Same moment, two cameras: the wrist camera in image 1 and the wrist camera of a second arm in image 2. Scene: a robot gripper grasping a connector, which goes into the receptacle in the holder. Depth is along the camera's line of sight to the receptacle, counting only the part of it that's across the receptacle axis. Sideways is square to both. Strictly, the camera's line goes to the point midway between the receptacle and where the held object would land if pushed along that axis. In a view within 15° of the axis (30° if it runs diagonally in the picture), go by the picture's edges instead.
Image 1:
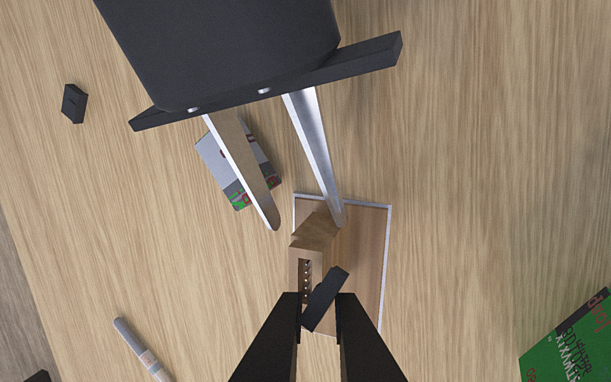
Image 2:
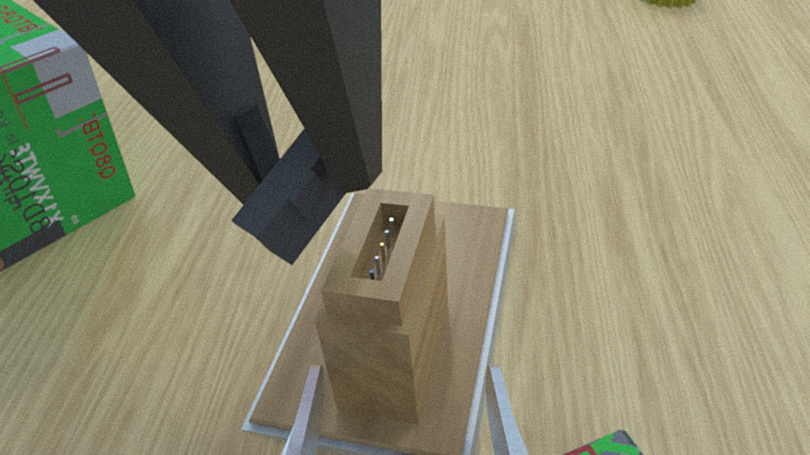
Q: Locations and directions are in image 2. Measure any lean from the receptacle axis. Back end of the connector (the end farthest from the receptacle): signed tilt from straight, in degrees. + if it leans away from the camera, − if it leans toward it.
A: -20°
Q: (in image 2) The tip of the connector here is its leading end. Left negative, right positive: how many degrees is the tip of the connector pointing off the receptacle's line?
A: 13°
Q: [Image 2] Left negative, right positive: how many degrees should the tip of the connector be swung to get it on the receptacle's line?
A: -13°
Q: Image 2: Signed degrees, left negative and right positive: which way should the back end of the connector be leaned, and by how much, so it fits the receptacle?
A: +13°
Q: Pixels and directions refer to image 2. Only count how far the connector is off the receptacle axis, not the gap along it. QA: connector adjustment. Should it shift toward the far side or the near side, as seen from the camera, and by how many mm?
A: Near side, 3.9 mm
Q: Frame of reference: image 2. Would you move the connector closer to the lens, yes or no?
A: Yes
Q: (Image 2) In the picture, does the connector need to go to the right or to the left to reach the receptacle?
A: It needs to go to the right.
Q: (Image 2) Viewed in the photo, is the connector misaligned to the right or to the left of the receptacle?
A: Left
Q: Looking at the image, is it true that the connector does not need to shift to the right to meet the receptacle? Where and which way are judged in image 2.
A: No
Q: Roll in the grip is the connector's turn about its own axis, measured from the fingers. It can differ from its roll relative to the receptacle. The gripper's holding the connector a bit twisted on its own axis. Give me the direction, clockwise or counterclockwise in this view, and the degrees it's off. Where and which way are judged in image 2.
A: Clockwise, 32°
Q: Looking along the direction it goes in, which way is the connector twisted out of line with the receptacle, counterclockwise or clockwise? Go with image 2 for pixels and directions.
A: It's twisted 25° clockwise out of line.
